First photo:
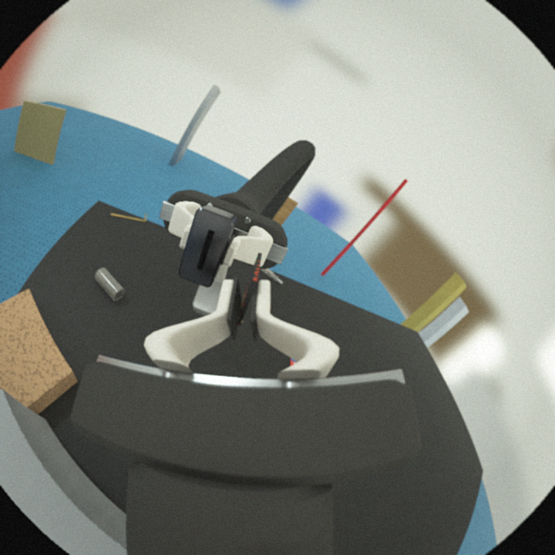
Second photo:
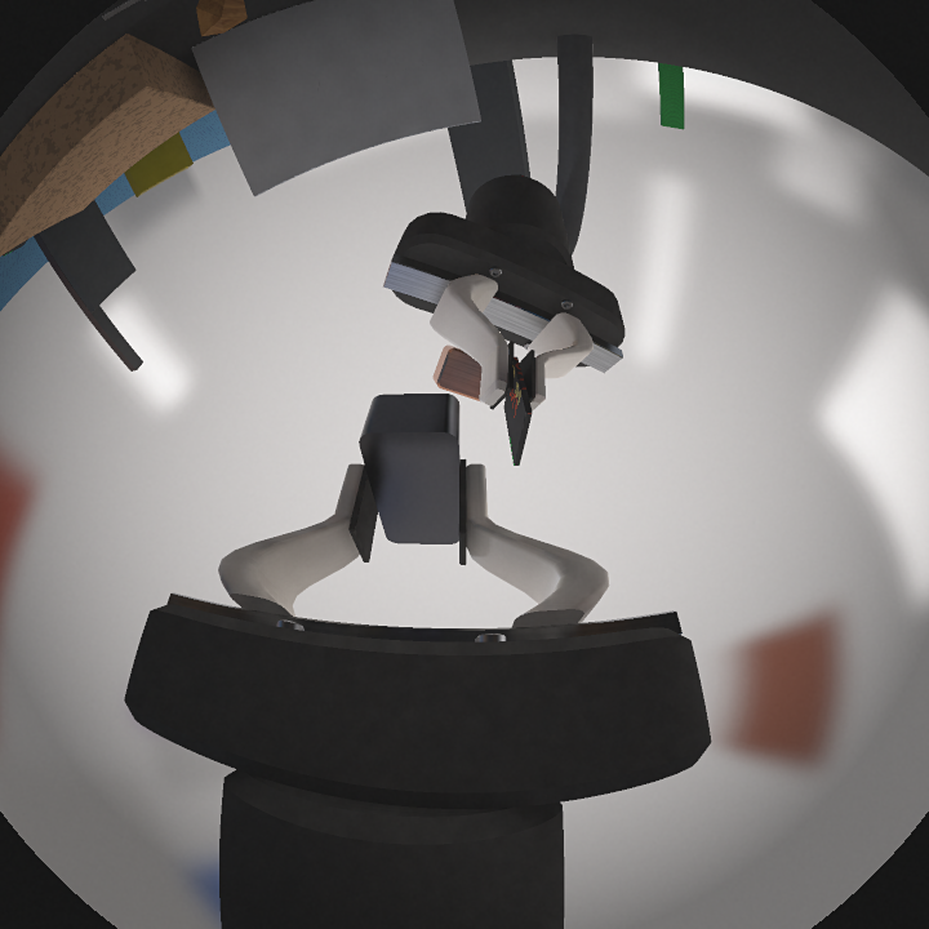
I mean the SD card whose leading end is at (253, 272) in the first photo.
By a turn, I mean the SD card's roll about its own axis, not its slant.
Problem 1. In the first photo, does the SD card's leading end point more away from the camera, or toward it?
Away
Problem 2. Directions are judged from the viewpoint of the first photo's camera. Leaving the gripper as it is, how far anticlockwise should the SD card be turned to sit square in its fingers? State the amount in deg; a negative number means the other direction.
19.9
